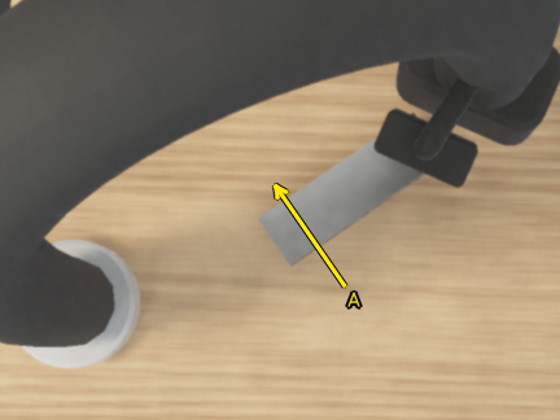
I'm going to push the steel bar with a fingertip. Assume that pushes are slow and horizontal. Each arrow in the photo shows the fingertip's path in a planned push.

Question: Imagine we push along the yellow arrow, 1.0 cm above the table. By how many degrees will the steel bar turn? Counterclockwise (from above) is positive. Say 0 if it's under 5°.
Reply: -41
